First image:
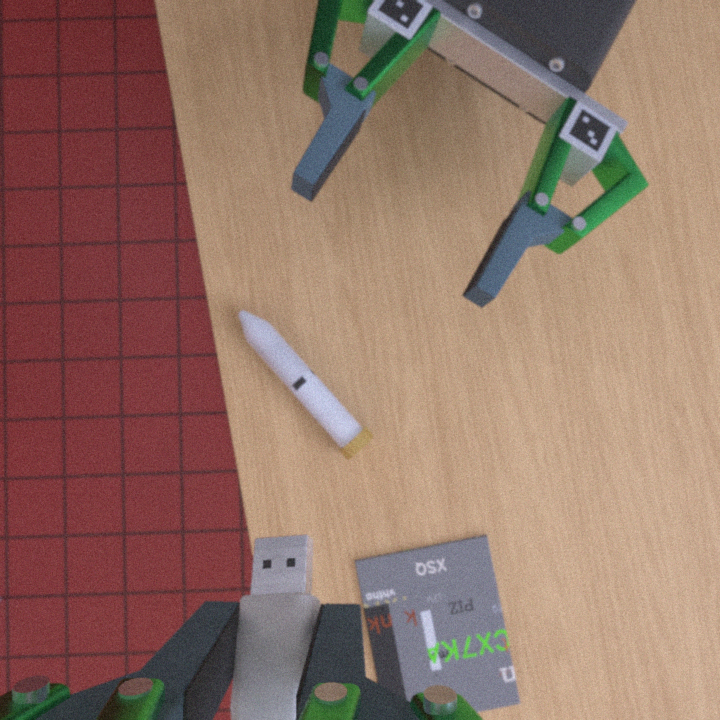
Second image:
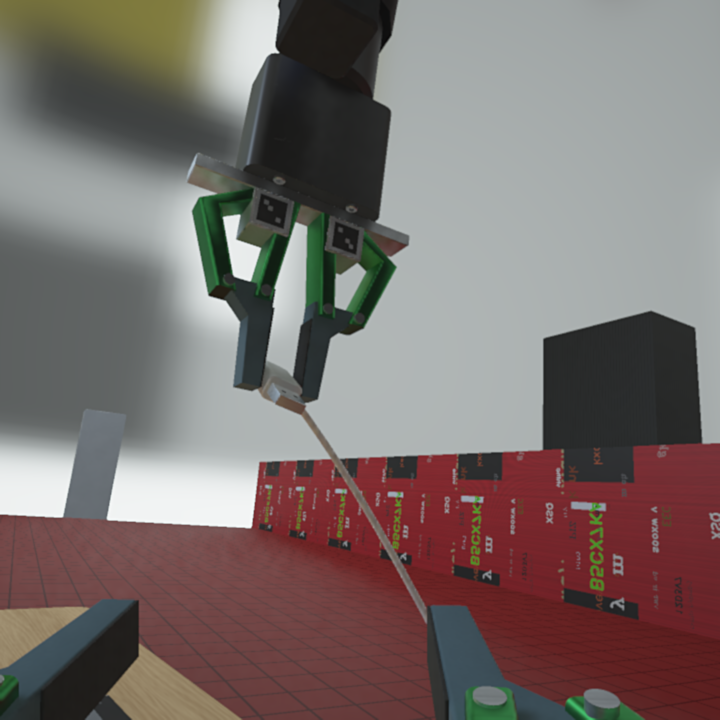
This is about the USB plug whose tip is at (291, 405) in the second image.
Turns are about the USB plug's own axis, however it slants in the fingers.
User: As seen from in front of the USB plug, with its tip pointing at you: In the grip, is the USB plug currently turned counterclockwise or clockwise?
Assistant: Clockwise
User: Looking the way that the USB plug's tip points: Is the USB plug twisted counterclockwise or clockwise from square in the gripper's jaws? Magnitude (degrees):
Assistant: Counterclockwise, 11.3°
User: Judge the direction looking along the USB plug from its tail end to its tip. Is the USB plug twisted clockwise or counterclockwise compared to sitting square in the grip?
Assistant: Counterclockwise
